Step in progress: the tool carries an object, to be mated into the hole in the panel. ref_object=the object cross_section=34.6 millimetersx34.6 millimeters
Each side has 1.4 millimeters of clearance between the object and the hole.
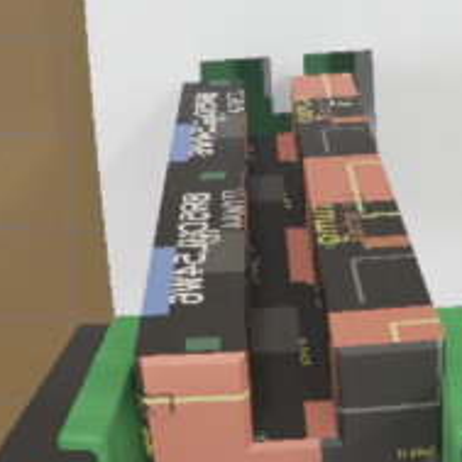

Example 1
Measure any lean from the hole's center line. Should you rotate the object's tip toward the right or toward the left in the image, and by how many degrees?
Toward the left, 4°
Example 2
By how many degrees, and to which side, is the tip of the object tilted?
4° to the right
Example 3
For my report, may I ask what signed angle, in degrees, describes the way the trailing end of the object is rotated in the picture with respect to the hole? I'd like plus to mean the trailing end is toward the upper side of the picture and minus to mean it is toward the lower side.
-7°
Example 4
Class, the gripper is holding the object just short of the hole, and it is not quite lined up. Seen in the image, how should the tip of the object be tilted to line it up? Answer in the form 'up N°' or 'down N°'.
down 7°
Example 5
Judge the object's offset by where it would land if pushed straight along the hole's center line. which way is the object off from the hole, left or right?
left
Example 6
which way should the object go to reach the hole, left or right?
right
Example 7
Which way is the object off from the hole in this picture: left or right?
left
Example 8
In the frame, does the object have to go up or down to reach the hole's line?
It has to go up in the frame.
